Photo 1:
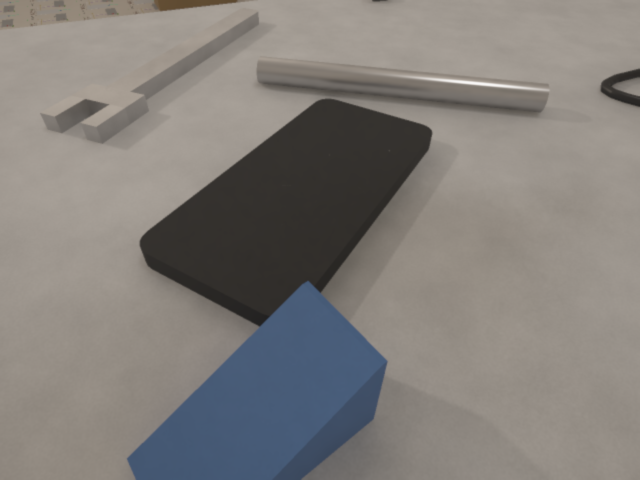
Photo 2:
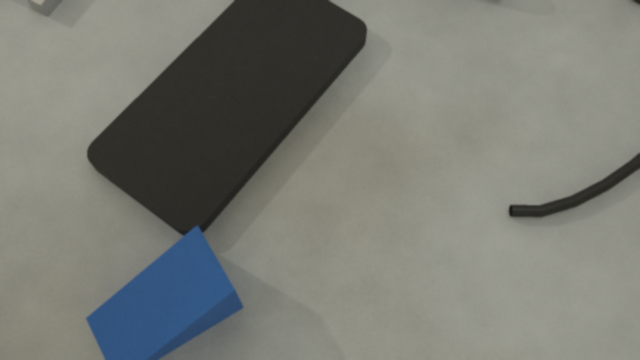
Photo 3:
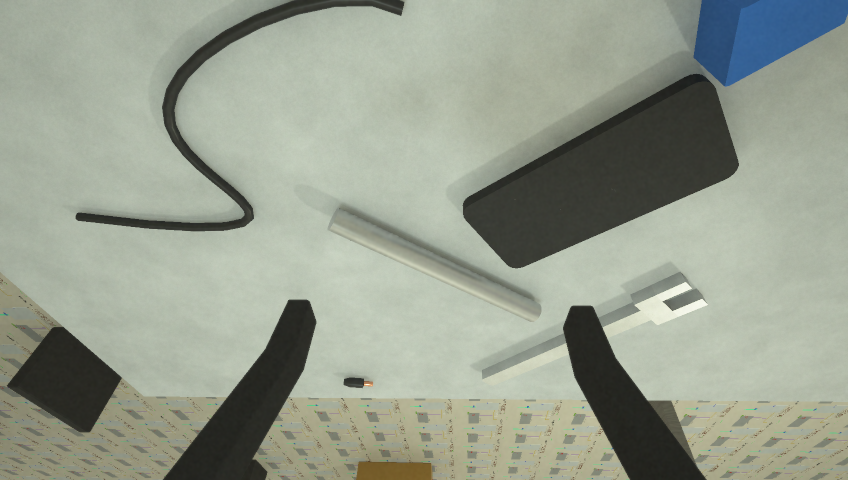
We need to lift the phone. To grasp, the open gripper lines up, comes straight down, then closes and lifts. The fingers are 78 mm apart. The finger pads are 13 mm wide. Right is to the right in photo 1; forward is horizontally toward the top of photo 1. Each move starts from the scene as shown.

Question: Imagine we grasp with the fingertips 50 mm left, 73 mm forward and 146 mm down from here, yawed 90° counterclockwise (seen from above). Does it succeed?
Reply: No.

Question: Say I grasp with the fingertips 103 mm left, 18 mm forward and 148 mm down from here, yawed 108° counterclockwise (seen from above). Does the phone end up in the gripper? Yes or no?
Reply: No
